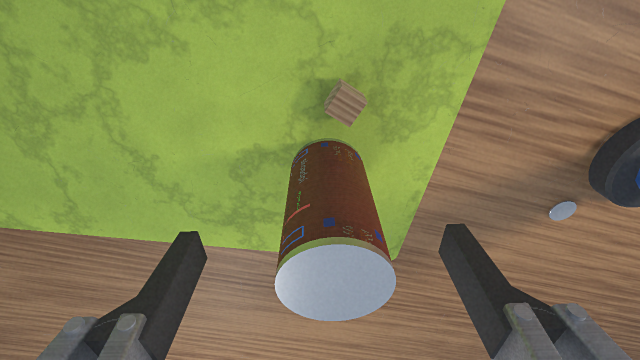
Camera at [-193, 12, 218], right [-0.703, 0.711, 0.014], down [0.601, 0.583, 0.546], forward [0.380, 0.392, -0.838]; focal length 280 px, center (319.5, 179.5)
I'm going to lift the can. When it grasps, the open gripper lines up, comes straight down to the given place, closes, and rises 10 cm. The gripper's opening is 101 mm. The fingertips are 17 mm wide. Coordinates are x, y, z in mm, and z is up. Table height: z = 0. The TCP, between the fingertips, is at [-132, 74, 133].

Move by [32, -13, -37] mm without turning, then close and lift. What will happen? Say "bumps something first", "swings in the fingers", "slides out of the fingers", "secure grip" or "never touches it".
bumps something first
